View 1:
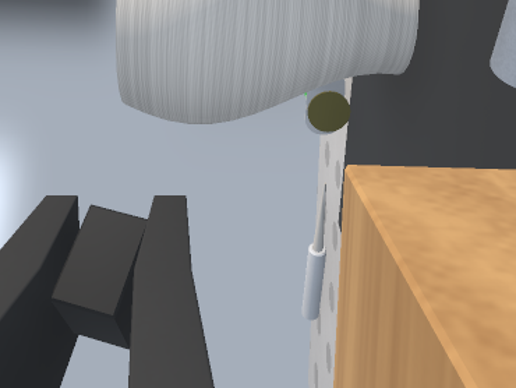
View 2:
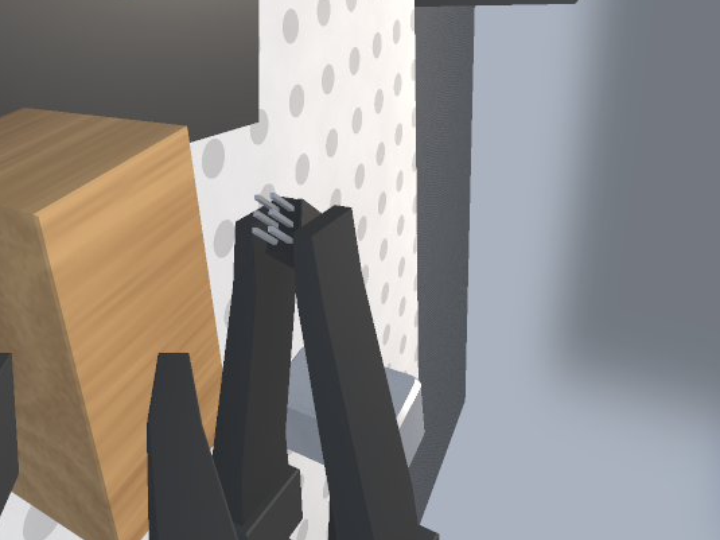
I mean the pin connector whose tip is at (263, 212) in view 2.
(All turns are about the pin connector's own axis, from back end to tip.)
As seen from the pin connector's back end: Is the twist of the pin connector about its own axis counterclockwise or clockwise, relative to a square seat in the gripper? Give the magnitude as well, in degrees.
14.4° clockwise
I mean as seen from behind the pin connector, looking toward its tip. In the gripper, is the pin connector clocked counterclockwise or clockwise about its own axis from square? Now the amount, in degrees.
14.4° clockwise
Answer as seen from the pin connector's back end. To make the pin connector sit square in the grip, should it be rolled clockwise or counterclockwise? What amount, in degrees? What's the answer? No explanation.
14.4° counterclockwise
